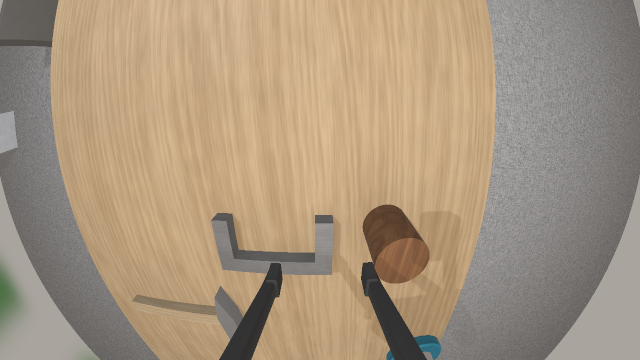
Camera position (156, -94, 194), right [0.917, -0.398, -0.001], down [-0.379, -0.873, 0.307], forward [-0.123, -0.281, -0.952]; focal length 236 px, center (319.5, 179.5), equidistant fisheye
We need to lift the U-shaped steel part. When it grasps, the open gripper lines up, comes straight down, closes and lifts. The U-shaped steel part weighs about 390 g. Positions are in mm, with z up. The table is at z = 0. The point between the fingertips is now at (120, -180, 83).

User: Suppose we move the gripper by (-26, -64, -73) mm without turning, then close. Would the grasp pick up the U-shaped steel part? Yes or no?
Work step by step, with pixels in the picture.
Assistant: Open fingertips: (298, 277) and (346, 277)
Their height above the table: 10 mm
Way in: clear.
Between the pads: nothing. They close 3 mm to the side of it.
Answer: No

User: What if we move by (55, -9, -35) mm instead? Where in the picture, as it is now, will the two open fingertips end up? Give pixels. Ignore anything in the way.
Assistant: (364, 225) and (426, 222)

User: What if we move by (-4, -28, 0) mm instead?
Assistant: (296, 301) and (368, 299)

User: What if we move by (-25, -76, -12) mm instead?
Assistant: (301, 331) and (358, 330)

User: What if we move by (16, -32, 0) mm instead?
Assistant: (326, 297) and (397, 293)

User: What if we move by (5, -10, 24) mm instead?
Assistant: (293, 309) and (382, 306)

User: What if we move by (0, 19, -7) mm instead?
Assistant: (268, 241) and (350, 241)

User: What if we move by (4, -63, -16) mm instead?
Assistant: (327, 311) and (386, 307)

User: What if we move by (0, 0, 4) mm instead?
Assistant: (281, 275) and (362, 274)
